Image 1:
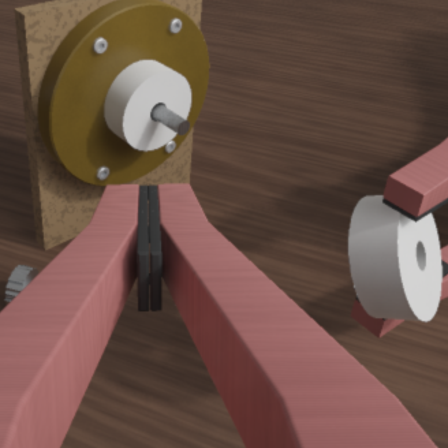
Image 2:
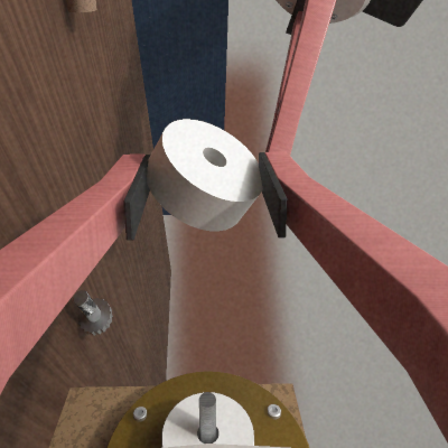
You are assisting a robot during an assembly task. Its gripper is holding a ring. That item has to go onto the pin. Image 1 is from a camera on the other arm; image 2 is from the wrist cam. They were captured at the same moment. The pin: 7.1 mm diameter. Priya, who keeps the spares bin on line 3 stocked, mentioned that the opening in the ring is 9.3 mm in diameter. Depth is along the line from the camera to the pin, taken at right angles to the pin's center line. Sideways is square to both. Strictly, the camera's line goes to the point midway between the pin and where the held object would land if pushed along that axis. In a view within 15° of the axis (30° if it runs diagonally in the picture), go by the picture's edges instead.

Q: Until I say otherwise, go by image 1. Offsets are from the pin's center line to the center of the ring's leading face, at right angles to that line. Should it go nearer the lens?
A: Yes
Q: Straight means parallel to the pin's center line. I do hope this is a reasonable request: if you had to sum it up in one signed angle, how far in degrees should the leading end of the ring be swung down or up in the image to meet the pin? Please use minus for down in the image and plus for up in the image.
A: +33°
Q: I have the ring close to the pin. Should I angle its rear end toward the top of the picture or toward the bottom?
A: Bottom
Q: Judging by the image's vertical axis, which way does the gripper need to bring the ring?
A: Up
